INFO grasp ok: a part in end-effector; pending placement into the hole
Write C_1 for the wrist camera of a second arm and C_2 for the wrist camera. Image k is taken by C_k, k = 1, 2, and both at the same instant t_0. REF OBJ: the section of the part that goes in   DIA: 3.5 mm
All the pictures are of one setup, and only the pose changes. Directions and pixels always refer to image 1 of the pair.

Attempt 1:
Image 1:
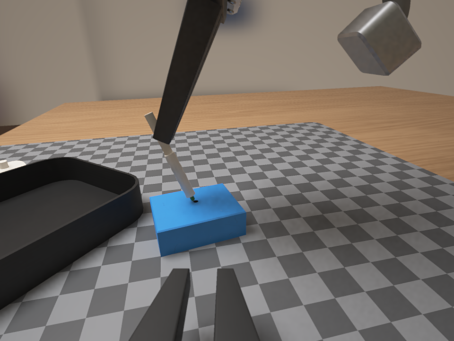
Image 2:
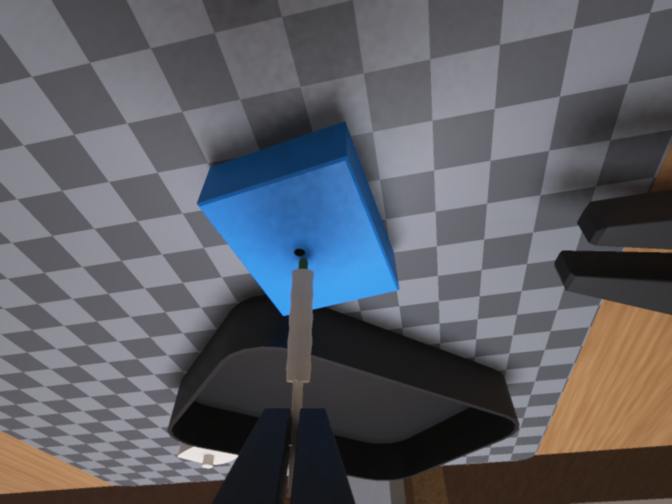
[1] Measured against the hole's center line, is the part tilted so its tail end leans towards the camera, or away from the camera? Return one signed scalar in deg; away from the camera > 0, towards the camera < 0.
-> +4
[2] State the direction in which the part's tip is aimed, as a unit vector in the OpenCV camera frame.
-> [0.38, 0.85, 0.37]

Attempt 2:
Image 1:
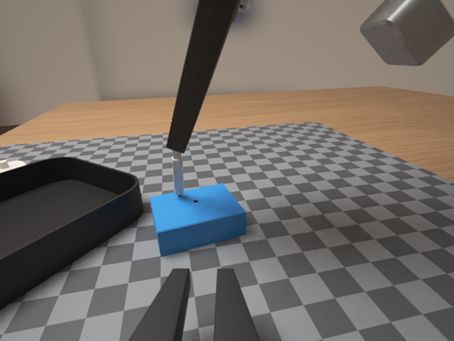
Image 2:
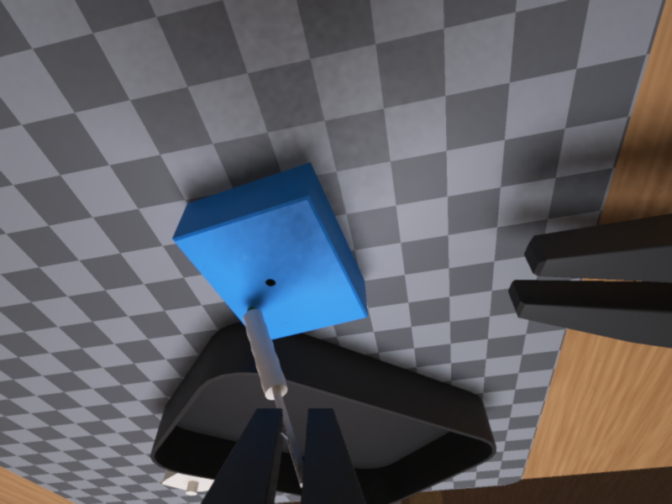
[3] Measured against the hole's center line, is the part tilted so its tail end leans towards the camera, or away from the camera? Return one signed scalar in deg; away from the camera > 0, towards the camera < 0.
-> -21
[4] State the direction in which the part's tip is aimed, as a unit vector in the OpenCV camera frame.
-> [-0.09, 0.71, 0.70]

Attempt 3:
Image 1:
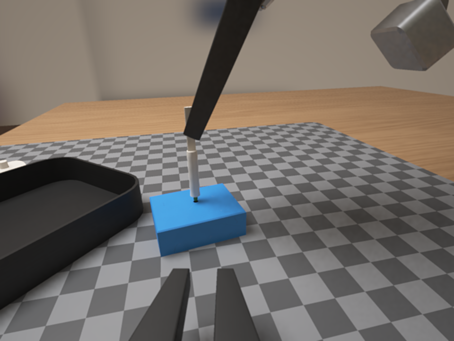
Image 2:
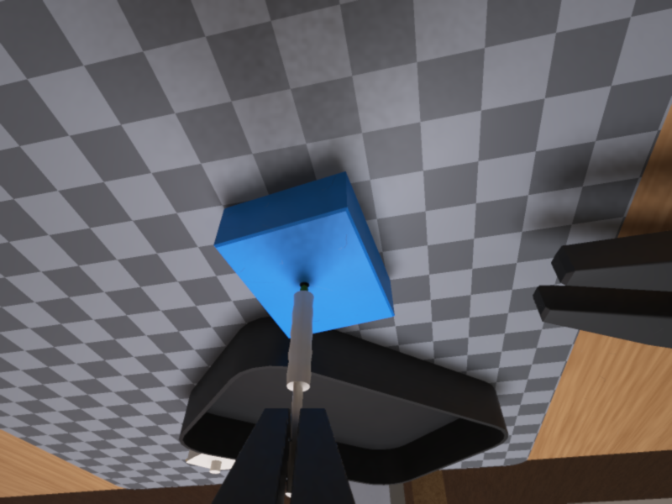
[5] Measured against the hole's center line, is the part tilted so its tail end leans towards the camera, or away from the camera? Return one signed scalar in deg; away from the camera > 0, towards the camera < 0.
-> 0
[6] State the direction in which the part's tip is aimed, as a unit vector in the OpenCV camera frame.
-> [0.02, 0.91, 0.41]

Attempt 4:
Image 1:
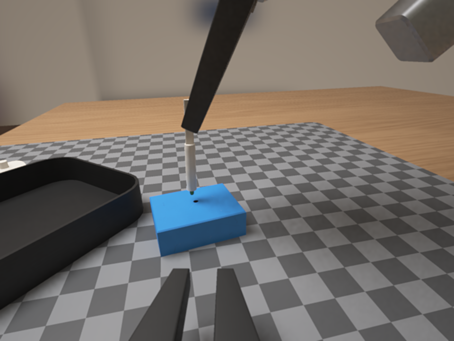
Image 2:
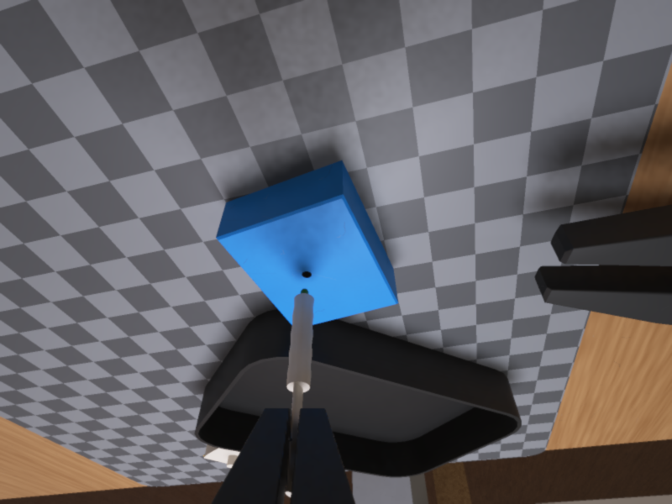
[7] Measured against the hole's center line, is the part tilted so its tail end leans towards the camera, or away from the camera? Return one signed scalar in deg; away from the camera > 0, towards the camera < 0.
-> 0
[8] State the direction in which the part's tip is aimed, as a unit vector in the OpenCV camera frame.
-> [-0.02, 0.91, 0.41]
